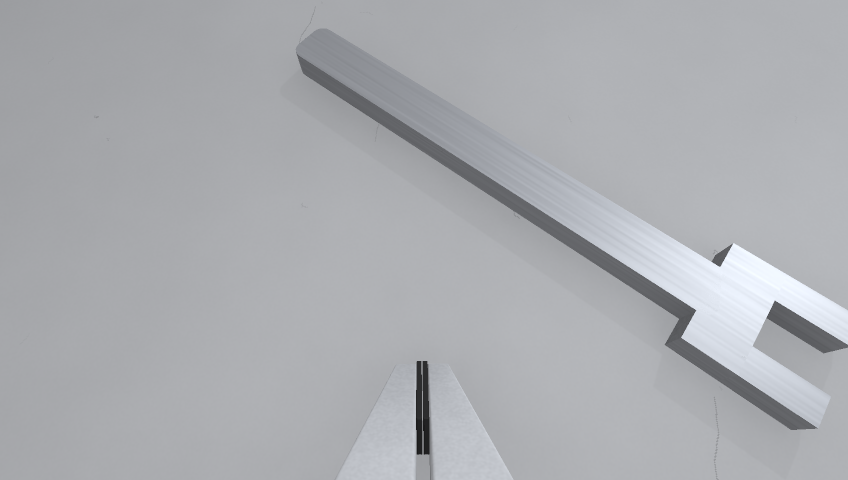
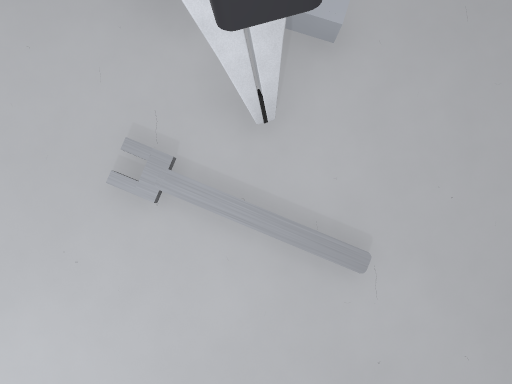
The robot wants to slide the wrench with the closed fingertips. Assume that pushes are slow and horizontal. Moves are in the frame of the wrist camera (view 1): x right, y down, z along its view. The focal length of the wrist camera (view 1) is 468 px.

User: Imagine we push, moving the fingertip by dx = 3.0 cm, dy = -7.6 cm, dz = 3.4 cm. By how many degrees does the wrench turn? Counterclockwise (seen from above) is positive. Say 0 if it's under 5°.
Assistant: -23

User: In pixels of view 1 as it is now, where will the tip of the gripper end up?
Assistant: (517, 107)

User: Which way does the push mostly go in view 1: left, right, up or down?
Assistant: up

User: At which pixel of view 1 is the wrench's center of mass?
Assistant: (550, 199)
